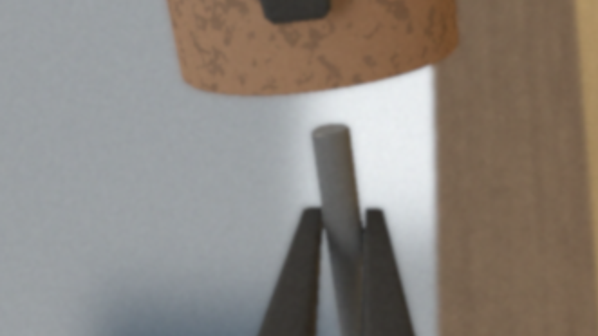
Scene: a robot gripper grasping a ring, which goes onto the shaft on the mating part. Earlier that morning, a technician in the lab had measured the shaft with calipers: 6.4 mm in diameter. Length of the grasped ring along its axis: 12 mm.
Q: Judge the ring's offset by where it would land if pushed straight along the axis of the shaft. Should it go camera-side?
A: No.
